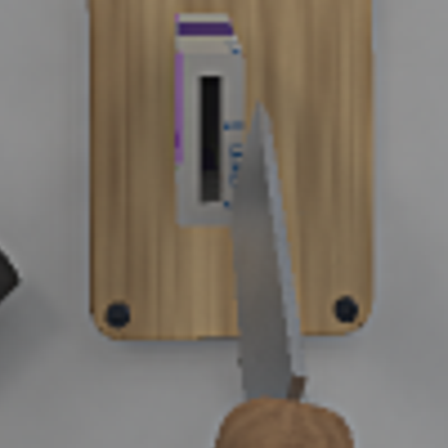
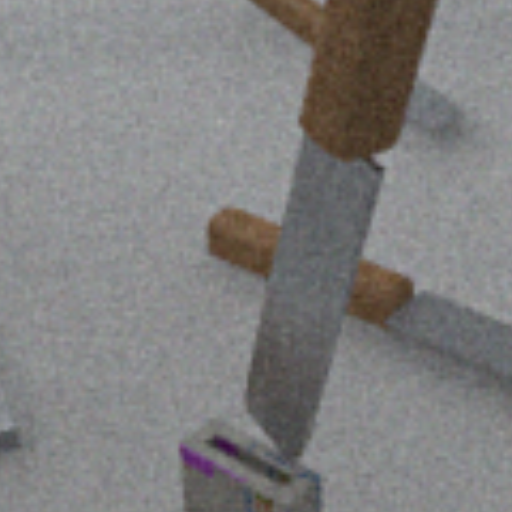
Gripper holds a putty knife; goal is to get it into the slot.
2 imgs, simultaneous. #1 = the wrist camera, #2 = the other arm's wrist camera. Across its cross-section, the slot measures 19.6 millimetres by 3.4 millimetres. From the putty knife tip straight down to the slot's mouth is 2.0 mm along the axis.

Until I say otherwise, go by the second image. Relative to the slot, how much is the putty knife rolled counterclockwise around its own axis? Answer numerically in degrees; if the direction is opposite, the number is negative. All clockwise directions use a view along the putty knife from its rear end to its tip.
-13.3
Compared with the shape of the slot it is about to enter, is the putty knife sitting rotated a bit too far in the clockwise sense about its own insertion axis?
Yes
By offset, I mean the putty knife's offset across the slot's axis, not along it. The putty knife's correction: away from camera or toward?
Toward the camera.
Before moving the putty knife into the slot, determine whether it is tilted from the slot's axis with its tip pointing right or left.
left
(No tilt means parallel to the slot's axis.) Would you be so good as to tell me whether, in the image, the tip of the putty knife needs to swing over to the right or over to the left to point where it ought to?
It needs to swing 10.8° over to the right.
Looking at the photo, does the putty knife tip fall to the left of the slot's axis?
no
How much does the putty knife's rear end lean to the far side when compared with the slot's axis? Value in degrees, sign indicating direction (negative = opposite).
-10.2
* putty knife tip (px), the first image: [247, 145]
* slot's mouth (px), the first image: [210, 139]
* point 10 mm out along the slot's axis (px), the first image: [212, 152]
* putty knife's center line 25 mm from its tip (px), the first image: [255, 225]
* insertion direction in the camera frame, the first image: [-0.07, -0.01, 1.00]
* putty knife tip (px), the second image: [270, 437]
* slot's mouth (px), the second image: [249, 460]
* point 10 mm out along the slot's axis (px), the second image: [247, 417]
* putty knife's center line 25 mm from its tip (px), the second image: [293, 346]
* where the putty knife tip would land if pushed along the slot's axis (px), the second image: [270, 446]
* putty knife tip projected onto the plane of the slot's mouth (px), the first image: [246, 143]
